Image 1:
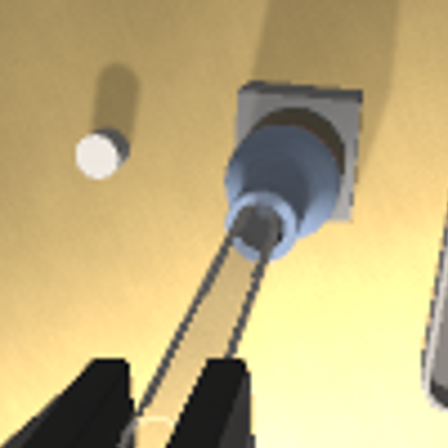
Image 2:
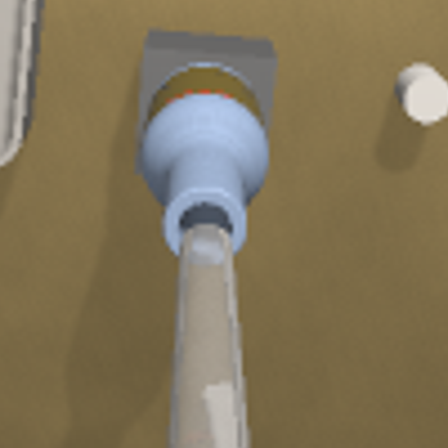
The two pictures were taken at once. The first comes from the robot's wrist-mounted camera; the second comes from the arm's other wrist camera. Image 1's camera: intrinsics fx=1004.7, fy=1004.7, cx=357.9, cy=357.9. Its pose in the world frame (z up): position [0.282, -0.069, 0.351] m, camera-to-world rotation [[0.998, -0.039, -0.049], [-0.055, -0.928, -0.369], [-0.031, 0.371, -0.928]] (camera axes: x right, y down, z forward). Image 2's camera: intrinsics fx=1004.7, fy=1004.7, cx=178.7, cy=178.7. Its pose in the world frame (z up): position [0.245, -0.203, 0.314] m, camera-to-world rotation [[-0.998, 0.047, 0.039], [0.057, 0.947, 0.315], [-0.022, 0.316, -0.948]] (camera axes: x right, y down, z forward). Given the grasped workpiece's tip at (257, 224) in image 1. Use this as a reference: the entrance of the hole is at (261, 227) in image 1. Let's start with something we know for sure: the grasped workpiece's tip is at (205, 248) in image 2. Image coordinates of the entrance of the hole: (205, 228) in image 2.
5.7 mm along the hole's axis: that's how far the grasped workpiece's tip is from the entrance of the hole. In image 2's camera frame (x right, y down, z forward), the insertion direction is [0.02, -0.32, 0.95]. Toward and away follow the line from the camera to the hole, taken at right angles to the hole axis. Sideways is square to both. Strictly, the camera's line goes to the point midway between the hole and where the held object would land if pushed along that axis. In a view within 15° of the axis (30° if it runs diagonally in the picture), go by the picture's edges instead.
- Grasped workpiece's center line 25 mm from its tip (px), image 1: (242, 258)
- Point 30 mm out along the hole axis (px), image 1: (244, 263)
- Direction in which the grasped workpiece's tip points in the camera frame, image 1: [0.03, -0.41, 0.91]
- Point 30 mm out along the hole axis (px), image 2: (205, 288)
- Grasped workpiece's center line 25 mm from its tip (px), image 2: (206, 296)
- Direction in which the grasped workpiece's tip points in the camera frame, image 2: [0.02, -0.28, 0.96]
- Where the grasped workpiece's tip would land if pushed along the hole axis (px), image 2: (205, 237)
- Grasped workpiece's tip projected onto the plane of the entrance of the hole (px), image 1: (260, 218)
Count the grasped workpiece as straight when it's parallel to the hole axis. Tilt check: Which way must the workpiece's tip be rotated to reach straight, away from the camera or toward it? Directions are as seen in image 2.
The tip must be rotated 2.2° toward the camera.
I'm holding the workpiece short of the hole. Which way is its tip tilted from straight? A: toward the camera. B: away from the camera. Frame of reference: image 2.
B
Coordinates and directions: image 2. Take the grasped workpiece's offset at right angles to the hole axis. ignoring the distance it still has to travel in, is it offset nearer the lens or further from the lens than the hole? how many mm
further from the lens, 2.1 mm
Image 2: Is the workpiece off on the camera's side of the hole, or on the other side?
the other side
